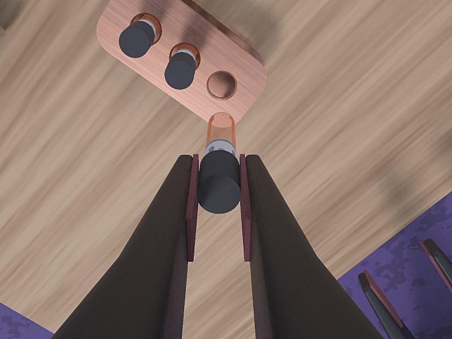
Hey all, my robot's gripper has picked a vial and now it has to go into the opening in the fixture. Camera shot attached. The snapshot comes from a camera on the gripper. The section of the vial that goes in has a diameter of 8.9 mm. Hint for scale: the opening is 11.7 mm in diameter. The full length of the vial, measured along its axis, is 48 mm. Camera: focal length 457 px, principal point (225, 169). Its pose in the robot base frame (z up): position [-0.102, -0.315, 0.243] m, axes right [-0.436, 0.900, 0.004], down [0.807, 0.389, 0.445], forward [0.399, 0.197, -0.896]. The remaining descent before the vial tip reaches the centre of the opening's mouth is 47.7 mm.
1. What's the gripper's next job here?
It's lined up and straight, so slide it straight in.

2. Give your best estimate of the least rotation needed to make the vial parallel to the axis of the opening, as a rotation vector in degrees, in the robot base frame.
[-1, 0, 0]

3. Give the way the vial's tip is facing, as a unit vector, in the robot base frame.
[0.00, 0.01, -1.00]

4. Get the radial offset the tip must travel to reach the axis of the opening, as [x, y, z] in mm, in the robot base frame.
[0.7, 0.2, 0.0]

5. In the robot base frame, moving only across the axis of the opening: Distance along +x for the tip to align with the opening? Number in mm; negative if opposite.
0.7
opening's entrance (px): (221, 85)
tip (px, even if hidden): (221, 123)
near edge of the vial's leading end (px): (221, 112)
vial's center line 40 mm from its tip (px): (219, 179)
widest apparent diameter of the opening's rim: 27 px
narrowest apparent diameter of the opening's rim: 26 px
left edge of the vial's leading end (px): (209, 123)
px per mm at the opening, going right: 2.3
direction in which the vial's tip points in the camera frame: [0.01, -0.44, 0.90]
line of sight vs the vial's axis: 20 degrees
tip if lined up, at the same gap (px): (221, 126)
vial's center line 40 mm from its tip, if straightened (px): (220, 179)
